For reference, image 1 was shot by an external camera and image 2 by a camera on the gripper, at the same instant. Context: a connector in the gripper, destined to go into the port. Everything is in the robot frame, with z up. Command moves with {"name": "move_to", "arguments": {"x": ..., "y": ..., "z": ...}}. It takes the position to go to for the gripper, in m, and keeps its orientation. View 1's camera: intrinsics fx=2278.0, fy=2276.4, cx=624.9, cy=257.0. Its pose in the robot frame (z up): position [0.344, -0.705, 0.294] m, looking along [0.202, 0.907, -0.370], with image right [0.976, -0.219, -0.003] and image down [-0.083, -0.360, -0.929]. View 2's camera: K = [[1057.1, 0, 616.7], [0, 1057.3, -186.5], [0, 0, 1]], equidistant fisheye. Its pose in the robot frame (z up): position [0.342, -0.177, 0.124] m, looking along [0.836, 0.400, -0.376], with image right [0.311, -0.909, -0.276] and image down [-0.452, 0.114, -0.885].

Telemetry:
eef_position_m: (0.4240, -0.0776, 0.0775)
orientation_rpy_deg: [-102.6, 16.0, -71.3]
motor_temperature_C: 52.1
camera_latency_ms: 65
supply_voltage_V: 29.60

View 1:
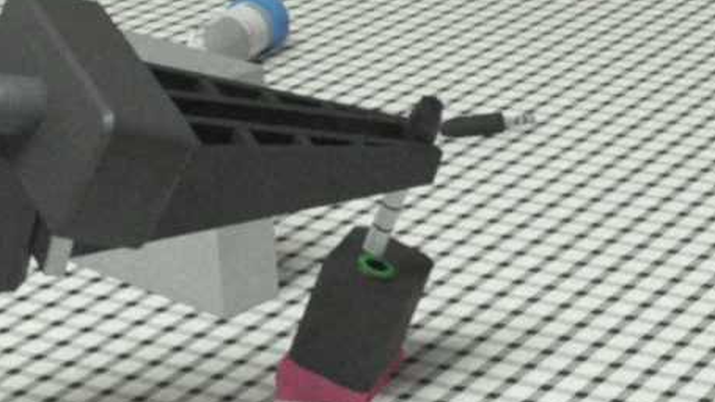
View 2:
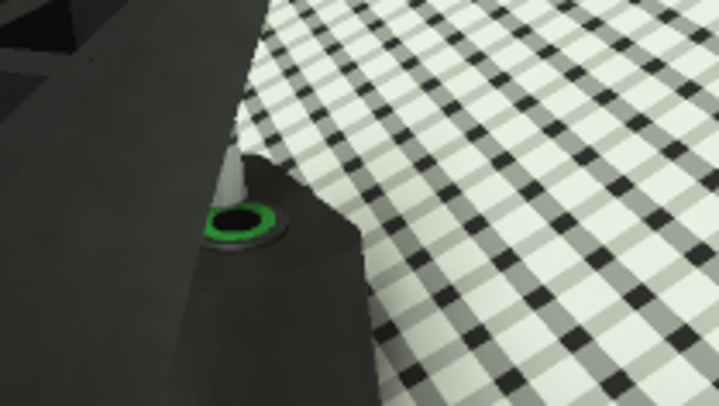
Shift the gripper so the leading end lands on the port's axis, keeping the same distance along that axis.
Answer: {"name": "move_to", "arguments": {"x": 0.4267, "y": -0.0766, "z": 0.0766}}
